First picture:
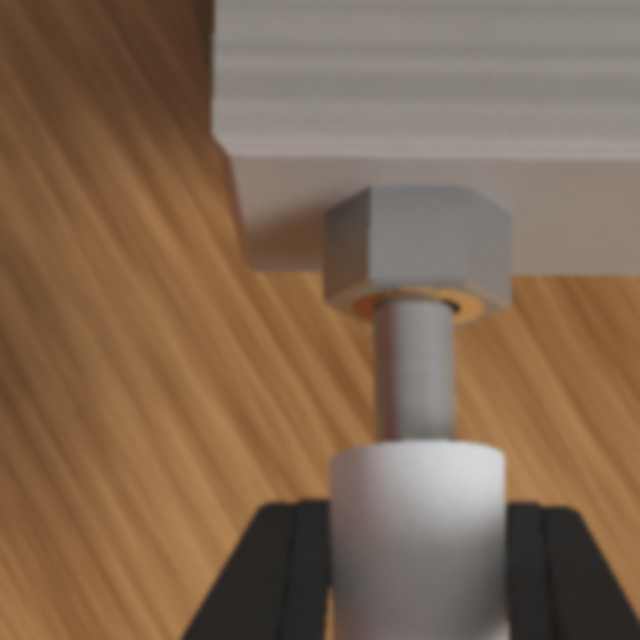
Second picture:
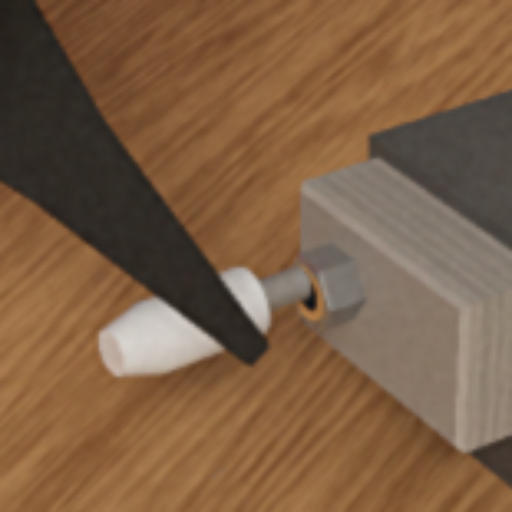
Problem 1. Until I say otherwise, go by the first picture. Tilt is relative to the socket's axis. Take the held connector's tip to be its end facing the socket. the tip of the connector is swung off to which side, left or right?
left
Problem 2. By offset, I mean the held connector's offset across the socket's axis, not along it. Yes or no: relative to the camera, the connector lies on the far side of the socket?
No
